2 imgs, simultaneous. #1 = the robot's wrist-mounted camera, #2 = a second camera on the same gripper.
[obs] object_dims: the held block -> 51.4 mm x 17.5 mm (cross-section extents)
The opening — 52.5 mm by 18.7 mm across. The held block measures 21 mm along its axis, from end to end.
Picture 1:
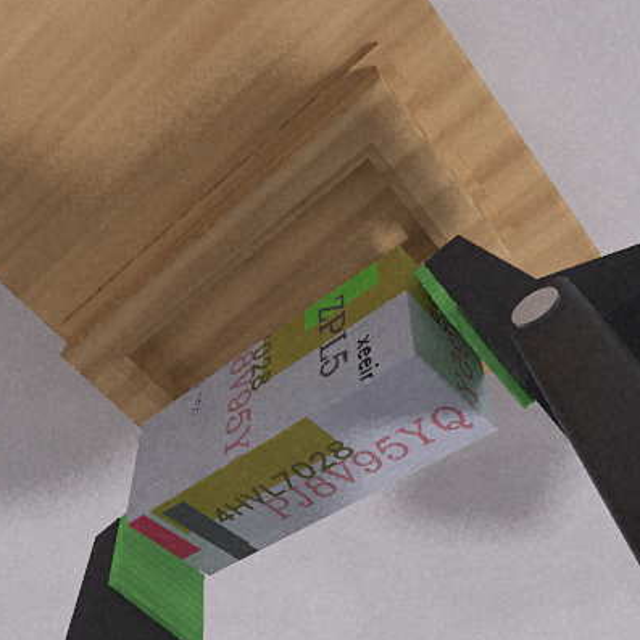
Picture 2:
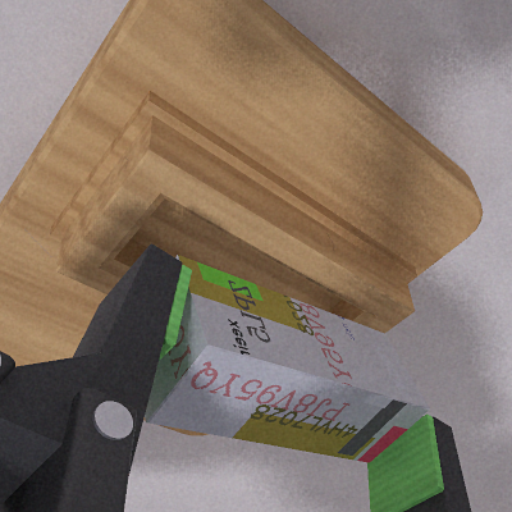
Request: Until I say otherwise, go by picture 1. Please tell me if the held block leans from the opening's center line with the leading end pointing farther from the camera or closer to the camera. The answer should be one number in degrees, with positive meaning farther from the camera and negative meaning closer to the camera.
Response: -14

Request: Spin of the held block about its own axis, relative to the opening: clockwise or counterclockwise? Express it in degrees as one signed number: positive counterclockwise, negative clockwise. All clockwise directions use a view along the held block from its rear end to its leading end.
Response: +2

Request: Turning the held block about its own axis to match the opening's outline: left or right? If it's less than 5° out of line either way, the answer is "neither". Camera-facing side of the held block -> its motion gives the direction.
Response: neither

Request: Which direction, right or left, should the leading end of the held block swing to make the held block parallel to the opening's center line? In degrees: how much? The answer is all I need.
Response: Right, 1°

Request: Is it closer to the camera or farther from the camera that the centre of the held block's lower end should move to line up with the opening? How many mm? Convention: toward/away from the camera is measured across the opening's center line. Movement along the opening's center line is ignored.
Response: Closer, 4 mm

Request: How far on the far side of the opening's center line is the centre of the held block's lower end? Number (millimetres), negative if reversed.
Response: +4
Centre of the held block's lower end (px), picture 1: [295, 375]
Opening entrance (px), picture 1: [274, 310]
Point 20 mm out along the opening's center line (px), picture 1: [270, 369]
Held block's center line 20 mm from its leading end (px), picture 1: [295, 476]
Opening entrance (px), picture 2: [247, 293]
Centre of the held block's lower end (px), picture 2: [268, 330]
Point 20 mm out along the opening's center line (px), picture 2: [251, 369]
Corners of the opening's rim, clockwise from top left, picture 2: [164, 205], [365, 318], [310, 360], [112, 266]
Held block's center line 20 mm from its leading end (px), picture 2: [302, 410]
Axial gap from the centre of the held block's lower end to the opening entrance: 14 mm
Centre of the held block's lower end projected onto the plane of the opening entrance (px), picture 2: [264, 278]
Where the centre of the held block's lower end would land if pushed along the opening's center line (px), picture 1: [296, 334]

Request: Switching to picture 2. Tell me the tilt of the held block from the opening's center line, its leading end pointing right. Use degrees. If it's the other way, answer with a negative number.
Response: -14

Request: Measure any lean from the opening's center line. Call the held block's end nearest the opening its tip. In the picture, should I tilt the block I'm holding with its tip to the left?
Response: No
